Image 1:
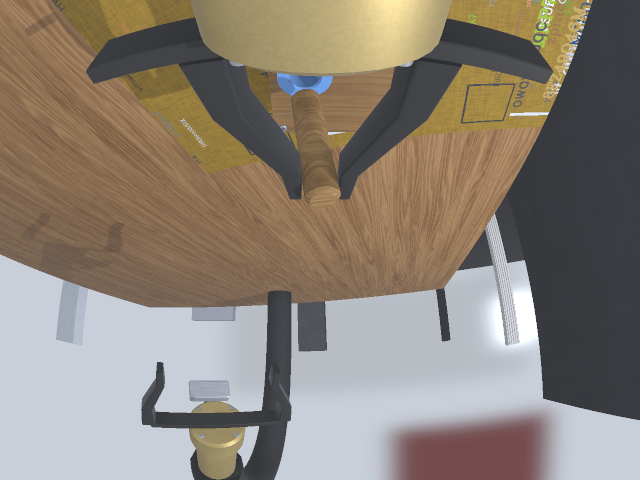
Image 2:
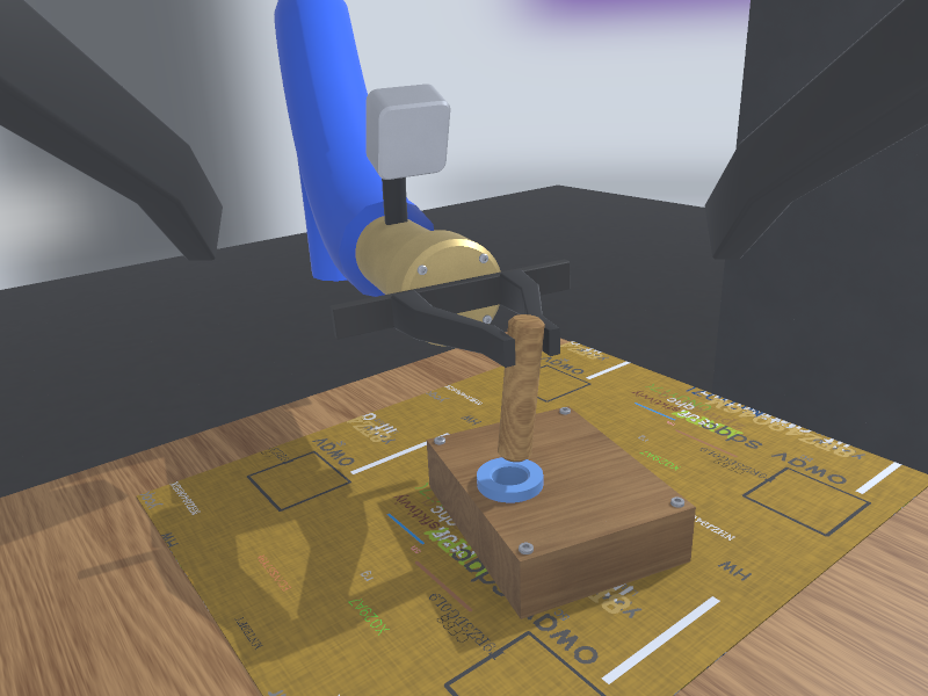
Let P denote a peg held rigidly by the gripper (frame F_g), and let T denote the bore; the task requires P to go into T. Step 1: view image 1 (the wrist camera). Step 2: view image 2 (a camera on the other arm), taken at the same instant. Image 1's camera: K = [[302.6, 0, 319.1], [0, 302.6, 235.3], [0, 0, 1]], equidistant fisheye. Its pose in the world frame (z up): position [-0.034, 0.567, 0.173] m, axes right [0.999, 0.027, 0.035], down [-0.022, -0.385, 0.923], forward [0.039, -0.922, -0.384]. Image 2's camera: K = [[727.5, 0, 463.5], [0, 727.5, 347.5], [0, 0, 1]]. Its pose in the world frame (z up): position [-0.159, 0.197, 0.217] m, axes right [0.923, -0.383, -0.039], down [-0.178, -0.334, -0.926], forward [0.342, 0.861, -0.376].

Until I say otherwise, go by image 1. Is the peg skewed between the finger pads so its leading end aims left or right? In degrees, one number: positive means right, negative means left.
-8
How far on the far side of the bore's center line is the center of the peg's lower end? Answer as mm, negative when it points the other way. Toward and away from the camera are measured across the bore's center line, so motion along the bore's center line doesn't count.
4.7
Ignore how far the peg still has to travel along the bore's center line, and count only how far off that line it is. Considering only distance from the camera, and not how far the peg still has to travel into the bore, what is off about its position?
It is too far from the camera
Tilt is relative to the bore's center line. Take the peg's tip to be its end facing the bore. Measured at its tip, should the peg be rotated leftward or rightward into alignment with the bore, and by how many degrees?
Rightward, 6°
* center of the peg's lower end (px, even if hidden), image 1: [305, 97]
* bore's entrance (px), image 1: [304, 77]
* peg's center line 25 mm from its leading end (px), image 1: [310, 130]
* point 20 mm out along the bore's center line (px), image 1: [304, 100]
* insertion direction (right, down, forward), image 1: [-0.03, -0.92, 0.38]
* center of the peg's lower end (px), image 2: [514, 456]
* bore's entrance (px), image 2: [509, 474]
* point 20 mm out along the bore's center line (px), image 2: [509, 436]
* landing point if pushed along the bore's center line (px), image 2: [514, 478]
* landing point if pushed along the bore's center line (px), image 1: [305, 83]
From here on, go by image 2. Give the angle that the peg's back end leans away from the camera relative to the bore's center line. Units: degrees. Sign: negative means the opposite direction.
3
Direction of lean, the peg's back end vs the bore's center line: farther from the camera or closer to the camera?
farther
